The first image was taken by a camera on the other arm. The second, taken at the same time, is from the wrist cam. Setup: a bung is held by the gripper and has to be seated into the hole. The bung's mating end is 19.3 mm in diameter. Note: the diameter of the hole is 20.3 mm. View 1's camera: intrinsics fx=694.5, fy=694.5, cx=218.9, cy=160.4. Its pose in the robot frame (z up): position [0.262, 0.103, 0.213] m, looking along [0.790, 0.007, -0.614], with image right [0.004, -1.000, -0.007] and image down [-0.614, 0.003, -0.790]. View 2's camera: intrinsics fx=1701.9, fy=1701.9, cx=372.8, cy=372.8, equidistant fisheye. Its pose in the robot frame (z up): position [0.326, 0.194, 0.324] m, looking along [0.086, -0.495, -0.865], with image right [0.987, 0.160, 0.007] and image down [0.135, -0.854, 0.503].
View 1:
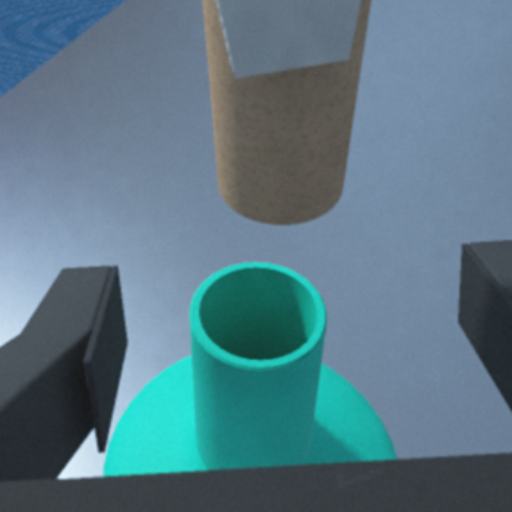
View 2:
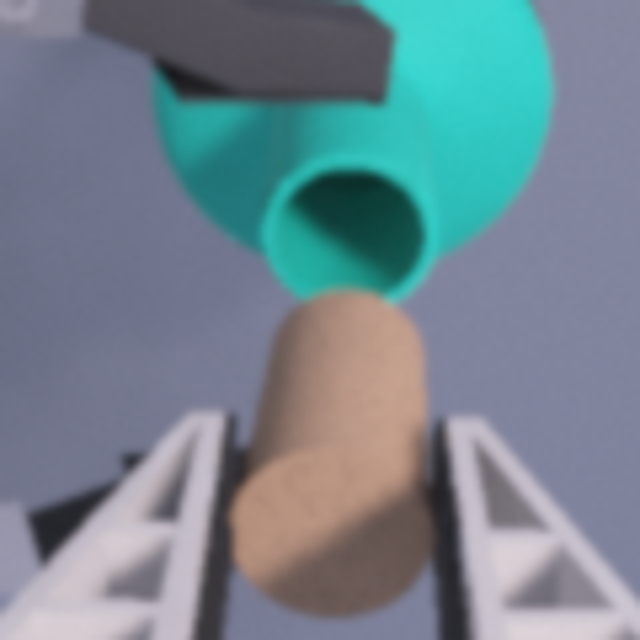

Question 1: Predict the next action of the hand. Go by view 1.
Swing the bung's tail end 2.3° away from the camera, pivoting on its tip. Move the bung 2 mm left. Then guide it straight in.
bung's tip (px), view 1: x=280, y=180
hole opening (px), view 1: x=258, y=310
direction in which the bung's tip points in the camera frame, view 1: [0.03, 0.77, 0.64]
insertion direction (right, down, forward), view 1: [0.01, 0.79, 0.61]
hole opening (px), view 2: x=349, y=236
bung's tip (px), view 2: x=346, y=359
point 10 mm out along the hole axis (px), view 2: x=349, y=270
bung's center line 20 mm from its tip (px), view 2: x=339, y=445
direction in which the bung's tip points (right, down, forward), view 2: [0.03, -0.48, 0.88]
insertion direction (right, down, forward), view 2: [-0.01, -0.50, 0.86]
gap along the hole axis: 29 mm
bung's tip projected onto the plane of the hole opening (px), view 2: x=348, y=253
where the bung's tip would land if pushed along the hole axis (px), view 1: x=272, y=309
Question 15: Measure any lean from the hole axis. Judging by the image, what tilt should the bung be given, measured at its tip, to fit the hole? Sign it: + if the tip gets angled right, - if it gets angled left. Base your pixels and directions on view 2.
-2.0°
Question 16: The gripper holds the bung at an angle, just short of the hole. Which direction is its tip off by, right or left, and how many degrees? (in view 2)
Right, 2.0 degrees
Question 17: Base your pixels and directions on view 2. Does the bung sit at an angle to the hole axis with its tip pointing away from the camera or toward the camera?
away
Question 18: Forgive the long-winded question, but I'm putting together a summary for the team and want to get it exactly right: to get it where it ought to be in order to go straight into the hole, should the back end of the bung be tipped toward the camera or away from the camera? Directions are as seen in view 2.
Away
